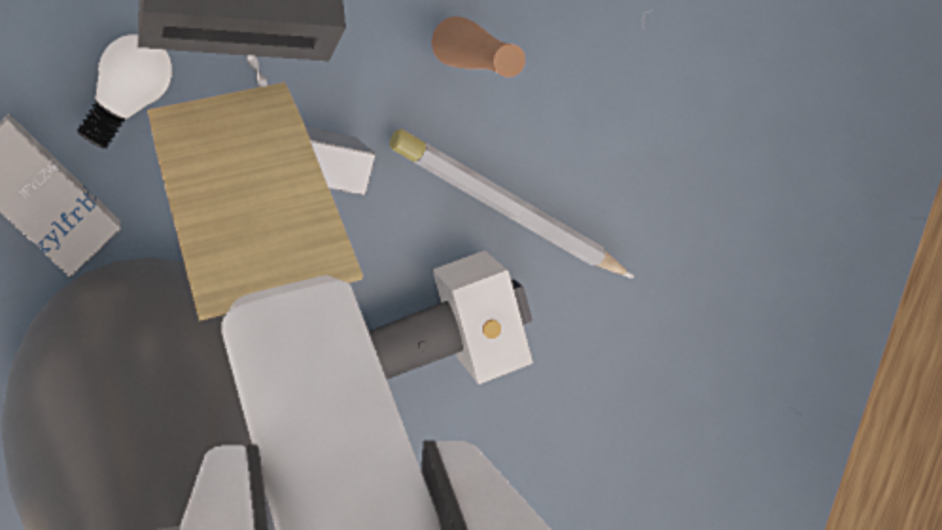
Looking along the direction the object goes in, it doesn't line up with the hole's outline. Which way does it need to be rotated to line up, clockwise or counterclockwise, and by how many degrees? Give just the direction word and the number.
clockwise 7
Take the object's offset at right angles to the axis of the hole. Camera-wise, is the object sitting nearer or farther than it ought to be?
farther
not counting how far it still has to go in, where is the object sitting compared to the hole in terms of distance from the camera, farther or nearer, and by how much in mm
farther, 2.4 mm
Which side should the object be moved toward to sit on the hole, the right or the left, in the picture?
right
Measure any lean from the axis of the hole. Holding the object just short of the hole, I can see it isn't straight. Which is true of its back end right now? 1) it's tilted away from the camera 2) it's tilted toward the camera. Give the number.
2
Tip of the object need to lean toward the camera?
Yes
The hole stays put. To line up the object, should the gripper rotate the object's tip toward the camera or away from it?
Rotate the tip 8° toward the camera.
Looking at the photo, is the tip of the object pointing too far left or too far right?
It's pointing too far left.
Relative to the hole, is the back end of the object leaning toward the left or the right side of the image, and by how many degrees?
Toward the right side, 14 degrees
